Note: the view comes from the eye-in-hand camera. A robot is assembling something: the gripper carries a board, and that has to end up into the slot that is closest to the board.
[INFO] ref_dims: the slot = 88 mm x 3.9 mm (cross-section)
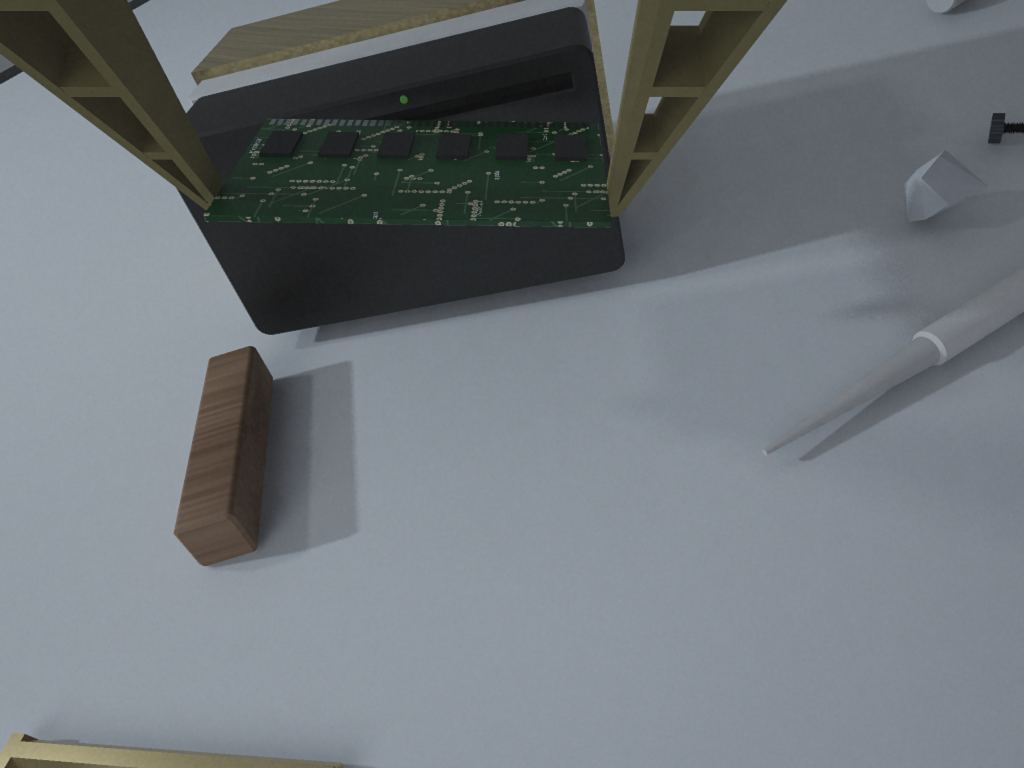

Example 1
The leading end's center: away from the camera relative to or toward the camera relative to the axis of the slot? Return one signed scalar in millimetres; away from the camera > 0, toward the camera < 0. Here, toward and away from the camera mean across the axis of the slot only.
-3.8
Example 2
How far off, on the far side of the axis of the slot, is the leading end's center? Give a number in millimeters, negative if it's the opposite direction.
-3.8
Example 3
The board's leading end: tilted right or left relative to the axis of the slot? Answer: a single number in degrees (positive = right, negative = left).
1
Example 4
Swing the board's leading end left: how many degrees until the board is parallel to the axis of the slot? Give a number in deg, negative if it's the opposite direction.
1
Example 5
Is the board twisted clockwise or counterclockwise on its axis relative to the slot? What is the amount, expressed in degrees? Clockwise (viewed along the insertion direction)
clockwise, 13 deg
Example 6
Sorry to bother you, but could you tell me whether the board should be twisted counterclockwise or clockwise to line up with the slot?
Counterclockwise
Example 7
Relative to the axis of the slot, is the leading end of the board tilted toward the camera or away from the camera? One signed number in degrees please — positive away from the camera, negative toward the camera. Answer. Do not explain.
0
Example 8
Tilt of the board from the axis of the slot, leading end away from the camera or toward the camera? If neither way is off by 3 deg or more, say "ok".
ok
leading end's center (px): (432, 123)
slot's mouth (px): (410, 118)
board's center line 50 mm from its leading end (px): (406, 221)
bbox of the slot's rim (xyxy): [255, 73, 573, 159]
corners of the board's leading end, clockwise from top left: (275, 118), (590, 122), (590, 128), (276, 124)
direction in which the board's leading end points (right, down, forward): [0.03, -0.67, 0.74]
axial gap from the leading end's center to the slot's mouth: 7.4 mm
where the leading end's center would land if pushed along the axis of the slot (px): (434, 111)
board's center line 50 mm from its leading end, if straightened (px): (410, 220)
